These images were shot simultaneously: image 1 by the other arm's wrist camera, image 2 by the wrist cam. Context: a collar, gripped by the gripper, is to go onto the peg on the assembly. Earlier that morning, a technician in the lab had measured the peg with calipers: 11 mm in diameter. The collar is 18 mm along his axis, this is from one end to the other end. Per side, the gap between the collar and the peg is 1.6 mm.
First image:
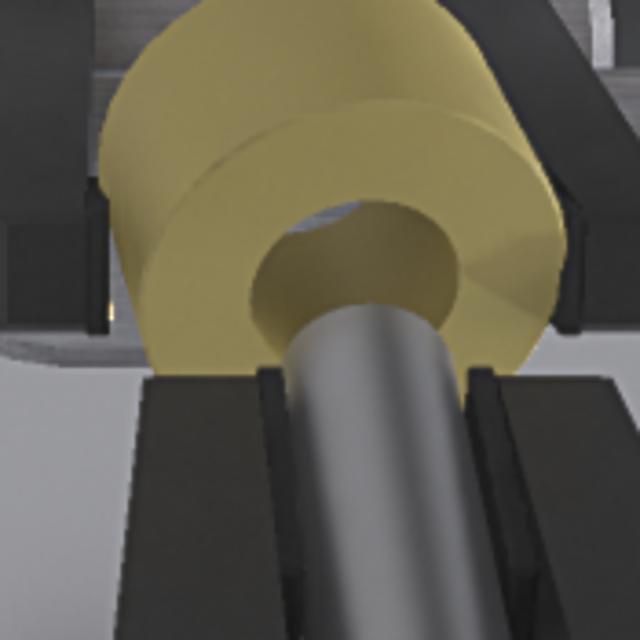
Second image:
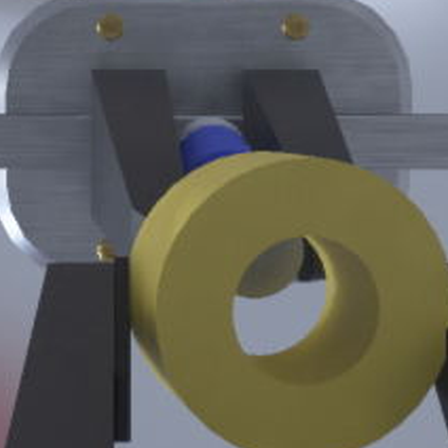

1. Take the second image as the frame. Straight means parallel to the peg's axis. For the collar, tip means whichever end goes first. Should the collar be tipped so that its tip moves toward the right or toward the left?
Its tip should move toward the right.
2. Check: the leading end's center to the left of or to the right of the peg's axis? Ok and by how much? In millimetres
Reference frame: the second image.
left, 0.5 mm
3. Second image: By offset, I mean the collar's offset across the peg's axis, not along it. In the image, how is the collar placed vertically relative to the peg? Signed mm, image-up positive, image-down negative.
-1.5 mm
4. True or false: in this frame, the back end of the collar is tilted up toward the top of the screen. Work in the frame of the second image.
True
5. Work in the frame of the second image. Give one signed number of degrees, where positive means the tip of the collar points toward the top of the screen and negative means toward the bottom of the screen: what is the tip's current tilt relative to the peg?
-5
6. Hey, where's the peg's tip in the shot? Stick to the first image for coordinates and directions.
[365, 381]
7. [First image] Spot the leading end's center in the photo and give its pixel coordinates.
[355, 291]
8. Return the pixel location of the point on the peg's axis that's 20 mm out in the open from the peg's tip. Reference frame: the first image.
[341, 223]
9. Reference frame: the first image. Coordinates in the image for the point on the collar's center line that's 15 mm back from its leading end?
[306, 169]
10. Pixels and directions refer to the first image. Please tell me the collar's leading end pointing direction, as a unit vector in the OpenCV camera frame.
[0.15, 0.57, -0.81]
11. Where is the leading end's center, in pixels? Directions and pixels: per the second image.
[261, 288]
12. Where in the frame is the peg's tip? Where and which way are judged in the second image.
[255, 251]
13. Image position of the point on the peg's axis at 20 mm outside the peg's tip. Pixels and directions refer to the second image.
[271, 287]
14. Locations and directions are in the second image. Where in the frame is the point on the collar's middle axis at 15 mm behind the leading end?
[299, 307]
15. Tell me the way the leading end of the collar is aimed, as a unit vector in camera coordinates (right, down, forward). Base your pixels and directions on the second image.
[-0.13, -0.06, 0.99]
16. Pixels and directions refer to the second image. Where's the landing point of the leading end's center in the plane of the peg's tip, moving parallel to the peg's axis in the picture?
[250, 264]
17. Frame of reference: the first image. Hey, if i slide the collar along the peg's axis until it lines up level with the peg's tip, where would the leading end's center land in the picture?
[372, 401]
